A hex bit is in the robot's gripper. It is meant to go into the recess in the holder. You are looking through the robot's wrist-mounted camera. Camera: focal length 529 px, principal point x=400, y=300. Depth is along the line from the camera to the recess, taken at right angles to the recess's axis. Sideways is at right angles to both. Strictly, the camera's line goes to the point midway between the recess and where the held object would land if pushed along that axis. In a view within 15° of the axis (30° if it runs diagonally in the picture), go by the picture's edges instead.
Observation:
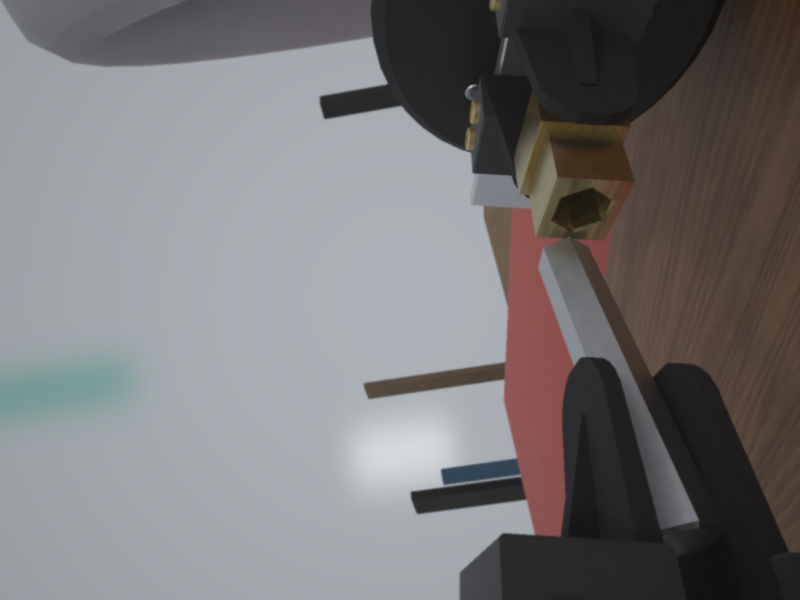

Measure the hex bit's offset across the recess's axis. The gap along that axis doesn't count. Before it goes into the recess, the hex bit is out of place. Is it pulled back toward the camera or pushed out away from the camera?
Pushed out

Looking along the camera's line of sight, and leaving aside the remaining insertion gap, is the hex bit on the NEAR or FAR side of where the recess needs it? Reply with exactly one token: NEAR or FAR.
FAR

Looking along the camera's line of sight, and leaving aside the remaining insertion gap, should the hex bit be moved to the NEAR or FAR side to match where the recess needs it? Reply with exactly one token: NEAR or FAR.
NEAR

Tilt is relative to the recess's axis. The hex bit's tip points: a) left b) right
a

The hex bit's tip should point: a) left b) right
b

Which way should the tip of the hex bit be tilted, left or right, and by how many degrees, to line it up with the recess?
Right, 8 degrees

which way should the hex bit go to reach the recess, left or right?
right

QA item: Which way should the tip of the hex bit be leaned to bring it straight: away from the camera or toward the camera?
The tip should be leaned 8° toward the camera.

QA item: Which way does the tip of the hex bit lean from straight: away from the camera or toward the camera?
The tip leans 8° away from the camera.

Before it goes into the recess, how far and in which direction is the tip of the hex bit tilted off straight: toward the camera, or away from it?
8° away from the camera
